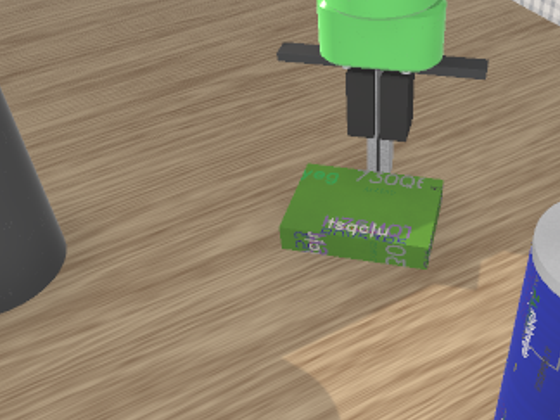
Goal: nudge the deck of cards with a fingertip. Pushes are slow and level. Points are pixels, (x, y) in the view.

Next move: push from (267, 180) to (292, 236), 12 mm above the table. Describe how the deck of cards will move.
It slides, and turns counterclockwise by about 20° (seen from above).

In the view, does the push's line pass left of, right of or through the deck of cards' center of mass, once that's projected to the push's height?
Left of it

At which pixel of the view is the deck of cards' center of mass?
(364, 213)
